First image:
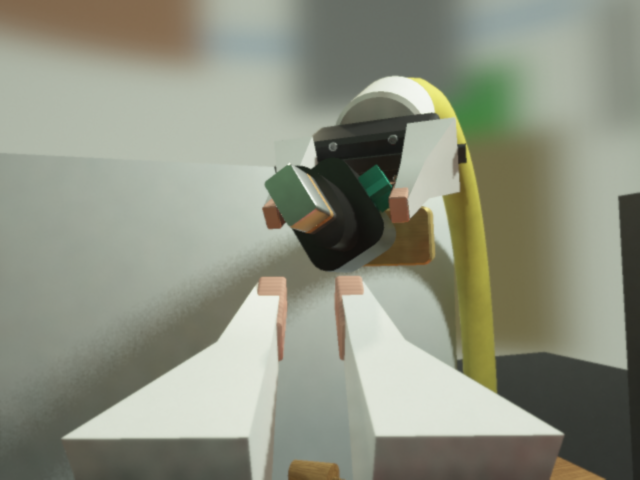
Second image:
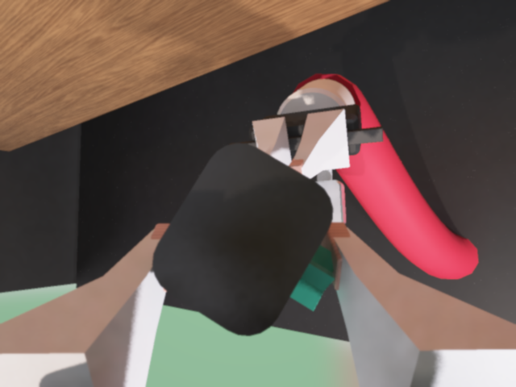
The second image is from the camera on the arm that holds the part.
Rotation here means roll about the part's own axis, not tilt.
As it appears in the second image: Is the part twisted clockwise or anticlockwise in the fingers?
clockwise
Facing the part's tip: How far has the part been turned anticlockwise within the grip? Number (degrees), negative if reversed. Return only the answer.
+32
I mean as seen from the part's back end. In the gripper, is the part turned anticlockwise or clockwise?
clockwise
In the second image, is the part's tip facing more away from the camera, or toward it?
away
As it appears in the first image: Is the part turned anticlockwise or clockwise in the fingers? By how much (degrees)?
32° anticlockwise
